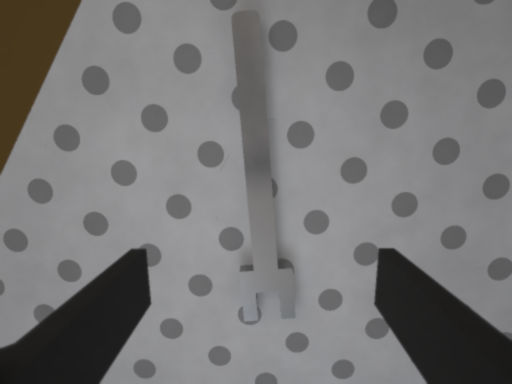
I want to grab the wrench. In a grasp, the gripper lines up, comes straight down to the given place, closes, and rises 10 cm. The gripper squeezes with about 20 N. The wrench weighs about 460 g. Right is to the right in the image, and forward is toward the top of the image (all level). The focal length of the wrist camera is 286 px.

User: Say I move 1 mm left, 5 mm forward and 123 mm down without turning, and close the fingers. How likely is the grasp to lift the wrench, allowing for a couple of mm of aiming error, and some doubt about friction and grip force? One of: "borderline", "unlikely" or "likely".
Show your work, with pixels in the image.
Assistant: Open fingertips: (207, 194) and (312, 194)
Their height above the table: 6 mm
Way in: clear.
The fingers overlap it by 6 mm from their tips.
Width at the pads: 20 mm
Once gripped, the pads press on it head-on.
Weight: about 460 g
Center of mass: (259, 194), 0 mm horizontally from the middle of where it's gripped
The pads can hold that.
Answer: likely

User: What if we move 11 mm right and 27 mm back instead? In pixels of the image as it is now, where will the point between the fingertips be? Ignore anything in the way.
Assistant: (289, 343)

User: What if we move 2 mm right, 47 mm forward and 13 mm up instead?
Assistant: (268, 147)

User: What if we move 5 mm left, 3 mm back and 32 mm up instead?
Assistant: (243, 351)

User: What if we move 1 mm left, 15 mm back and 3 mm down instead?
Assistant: (259, 309)
